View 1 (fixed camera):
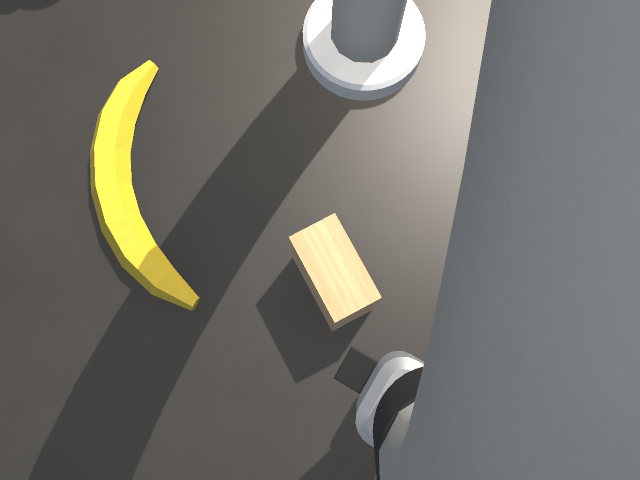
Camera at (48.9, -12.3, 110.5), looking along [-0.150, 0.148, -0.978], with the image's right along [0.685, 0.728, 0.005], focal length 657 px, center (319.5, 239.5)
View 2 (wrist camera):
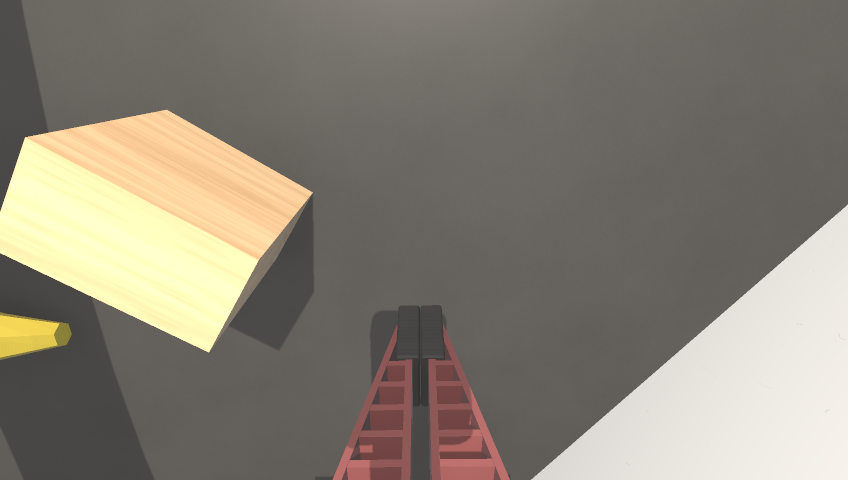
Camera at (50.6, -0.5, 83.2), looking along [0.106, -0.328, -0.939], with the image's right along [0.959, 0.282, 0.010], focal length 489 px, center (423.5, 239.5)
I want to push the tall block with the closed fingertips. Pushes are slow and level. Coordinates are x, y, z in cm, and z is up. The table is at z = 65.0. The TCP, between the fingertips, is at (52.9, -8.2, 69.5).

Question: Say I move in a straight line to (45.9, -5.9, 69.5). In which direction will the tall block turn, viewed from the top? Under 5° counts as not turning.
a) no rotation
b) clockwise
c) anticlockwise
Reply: c
